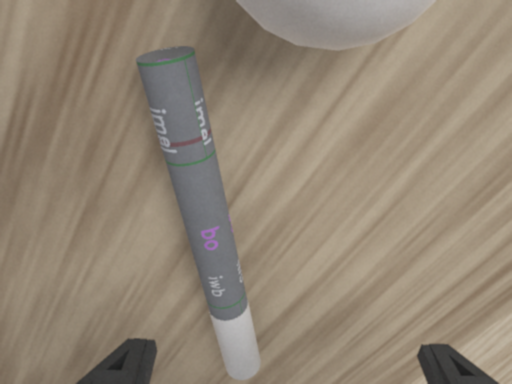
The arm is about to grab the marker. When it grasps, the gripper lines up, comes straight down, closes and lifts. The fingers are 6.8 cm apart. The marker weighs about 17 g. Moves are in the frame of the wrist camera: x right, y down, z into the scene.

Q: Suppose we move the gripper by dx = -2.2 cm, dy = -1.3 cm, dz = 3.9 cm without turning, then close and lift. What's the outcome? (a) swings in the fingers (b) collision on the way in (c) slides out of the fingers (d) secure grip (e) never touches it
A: c
